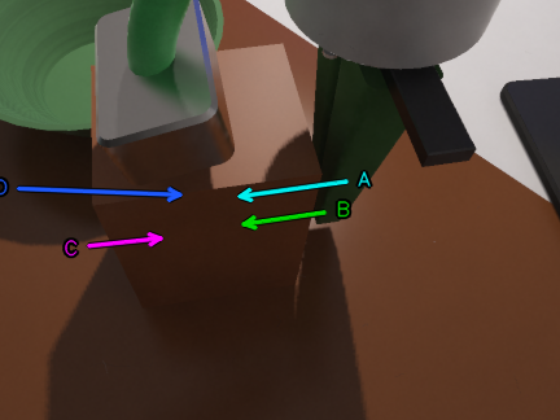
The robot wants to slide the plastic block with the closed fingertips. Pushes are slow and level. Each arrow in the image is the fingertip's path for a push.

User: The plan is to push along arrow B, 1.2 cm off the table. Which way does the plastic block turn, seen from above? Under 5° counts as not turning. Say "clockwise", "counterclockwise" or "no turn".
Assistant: no turn
